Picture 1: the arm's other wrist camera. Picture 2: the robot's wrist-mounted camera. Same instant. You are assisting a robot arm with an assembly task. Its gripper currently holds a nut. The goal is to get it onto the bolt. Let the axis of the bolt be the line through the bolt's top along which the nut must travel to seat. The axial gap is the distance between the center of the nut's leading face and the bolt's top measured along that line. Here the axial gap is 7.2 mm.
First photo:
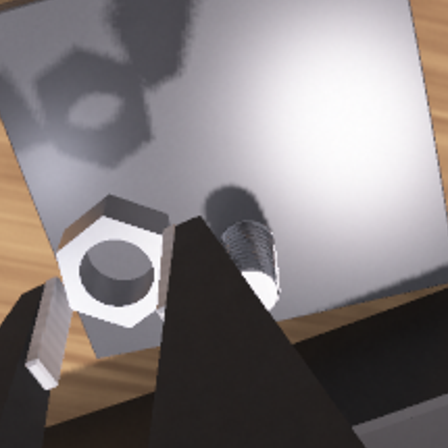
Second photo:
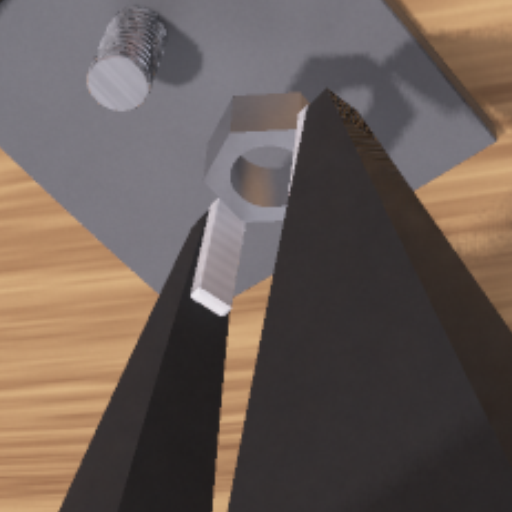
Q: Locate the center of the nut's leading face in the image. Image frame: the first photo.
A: (122, 248)

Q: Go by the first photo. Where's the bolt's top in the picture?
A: (250, 294)

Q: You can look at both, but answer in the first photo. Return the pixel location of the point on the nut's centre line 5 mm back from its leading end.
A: (119, 263)

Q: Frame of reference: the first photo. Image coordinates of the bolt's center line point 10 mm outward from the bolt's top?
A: (251, 329)

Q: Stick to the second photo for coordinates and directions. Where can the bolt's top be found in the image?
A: (117, 84)

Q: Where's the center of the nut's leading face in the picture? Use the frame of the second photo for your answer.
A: (271, 138)

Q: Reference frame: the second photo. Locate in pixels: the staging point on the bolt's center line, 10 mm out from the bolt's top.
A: (103, 121)

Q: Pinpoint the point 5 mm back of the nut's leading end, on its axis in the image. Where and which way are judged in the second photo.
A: (271, 161)

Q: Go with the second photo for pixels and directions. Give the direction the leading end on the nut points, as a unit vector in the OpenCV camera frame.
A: [-0.05, -0.60, 0.80]

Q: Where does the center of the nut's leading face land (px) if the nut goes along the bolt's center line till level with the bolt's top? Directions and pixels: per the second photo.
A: (275, 111)

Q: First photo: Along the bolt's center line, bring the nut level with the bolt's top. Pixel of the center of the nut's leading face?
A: (126, 225)

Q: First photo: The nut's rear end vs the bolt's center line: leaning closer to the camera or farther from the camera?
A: Closer

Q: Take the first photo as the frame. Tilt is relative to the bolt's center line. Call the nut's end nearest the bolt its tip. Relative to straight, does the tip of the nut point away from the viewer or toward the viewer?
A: away

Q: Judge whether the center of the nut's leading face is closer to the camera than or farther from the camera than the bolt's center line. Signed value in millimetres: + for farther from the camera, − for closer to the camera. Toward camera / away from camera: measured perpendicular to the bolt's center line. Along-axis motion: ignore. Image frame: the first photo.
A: -12.1

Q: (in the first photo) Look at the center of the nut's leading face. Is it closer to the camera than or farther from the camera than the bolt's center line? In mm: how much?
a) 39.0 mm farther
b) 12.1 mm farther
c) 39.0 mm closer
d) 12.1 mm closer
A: d
